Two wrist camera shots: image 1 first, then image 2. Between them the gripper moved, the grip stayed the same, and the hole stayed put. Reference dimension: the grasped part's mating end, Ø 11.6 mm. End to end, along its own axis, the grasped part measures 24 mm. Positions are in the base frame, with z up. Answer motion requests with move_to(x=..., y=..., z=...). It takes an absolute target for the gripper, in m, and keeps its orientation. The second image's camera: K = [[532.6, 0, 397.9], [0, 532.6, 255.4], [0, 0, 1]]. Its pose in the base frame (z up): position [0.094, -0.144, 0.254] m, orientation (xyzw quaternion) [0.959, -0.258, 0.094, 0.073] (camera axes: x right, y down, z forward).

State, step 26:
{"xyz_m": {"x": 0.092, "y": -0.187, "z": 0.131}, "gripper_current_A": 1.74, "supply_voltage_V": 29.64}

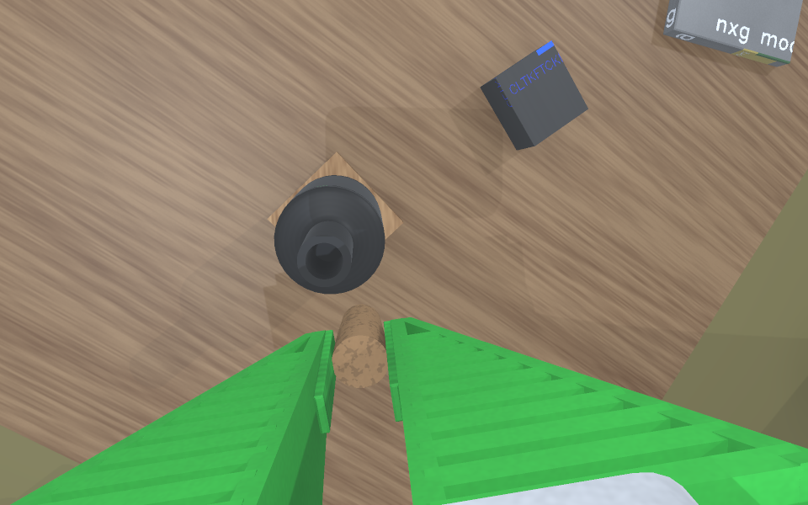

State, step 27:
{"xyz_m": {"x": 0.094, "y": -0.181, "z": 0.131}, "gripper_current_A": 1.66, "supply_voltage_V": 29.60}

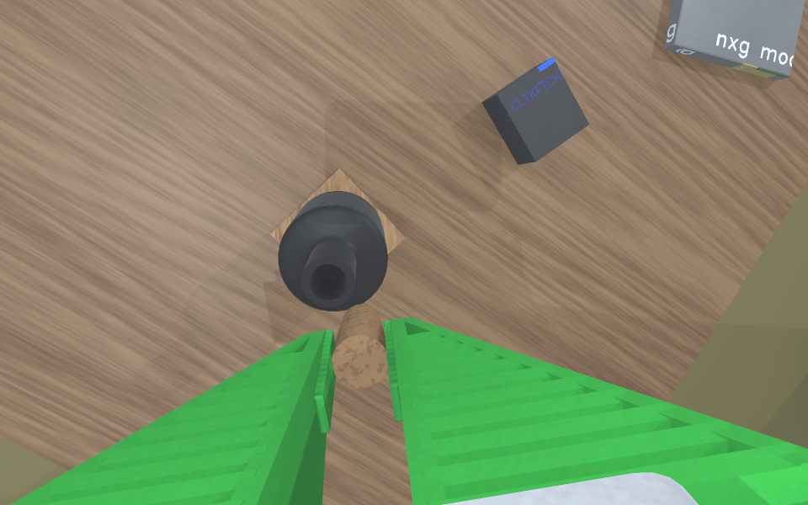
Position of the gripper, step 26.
{"x": 0.092, "y": -0.187, "z": 0.131}

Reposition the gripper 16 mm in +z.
move_to(x=0.094, y=-0.181, z=0.147)

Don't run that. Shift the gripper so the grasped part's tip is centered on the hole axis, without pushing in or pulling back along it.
move_to(x=0.084, y=-0.176, z=0.129)

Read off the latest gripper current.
1.66 A
